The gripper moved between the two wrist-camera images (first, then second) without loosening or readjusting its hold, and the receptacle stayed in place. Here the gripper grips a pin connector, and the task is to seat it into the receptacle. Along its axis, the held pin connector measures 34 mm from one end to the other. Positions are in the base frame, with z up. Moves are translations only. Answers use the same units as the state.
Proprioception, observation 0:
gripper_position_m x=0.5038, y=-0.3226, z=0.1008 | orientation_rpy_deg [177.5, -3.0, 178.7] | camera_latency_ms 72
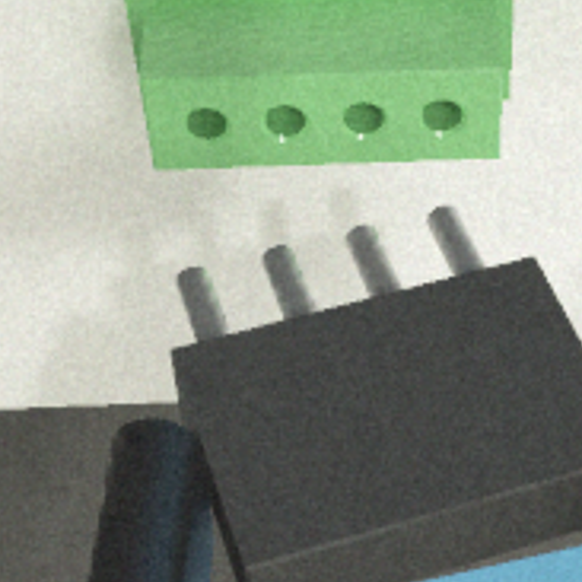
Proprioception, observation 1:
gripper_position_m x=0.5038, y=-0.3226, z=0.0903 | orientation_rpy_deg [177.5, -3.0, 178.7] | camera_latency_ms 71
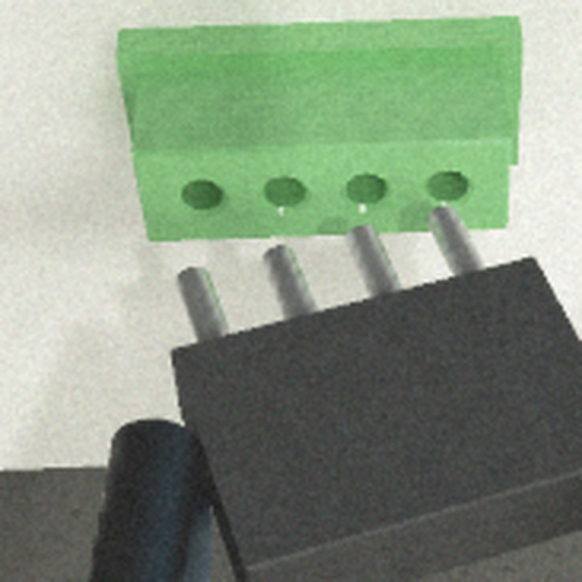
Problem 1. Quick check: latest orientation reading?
[177.5, -3.0, 178.7]

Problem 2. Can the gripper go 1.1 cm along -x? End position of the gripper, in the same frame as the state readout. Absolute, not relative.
x=0.4928, y=-0.3226, z=0.0903

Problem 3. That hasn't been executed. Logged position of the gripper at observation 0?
x=0.5038, y=-0.3226, z=0.1008
